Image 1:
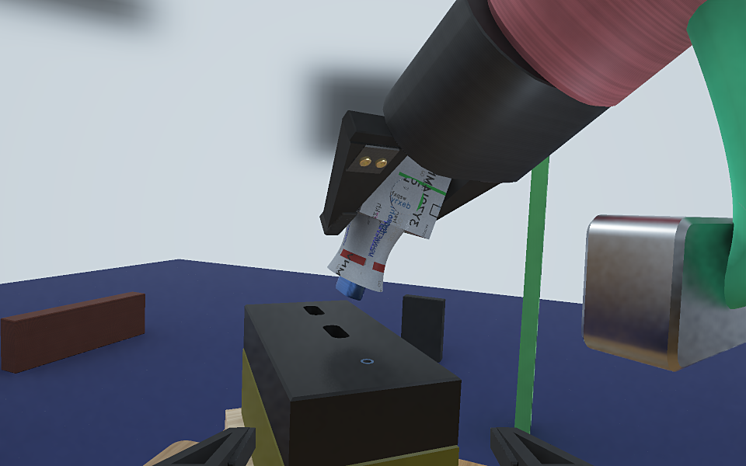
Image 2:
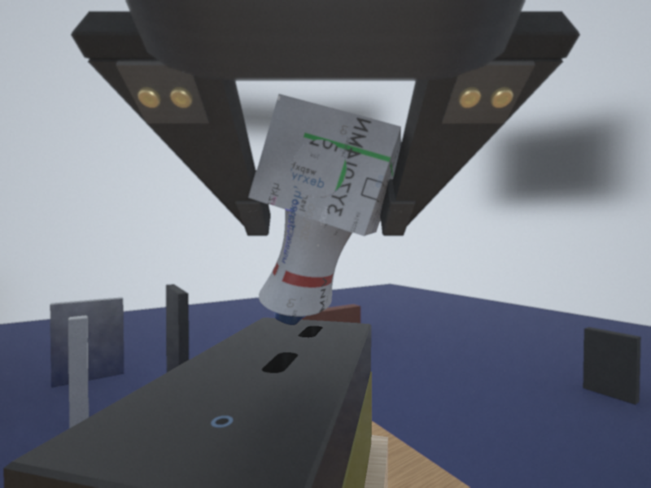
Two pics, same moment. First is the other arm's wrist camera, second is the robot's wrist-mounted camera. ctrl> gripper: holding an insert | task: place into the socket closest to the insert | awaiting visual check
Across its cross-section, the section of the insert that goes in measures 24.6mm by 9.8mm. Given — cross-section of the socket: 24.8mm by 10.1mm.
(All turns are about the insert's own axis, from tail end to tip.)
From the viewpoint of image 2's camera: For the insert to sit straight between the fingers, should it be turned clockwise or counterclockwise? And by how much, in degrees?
Counterclockwise, 13.3°
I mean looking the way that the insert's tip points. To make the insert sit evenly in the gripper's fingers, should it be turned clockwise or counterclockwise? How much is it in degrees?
Counterclockwise, 13.3°
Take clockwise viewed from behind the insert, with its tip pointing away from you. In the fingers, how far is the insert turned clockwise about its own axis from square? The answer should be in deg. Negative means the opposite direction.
13.3
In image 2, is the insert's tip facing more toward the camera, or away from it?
Away
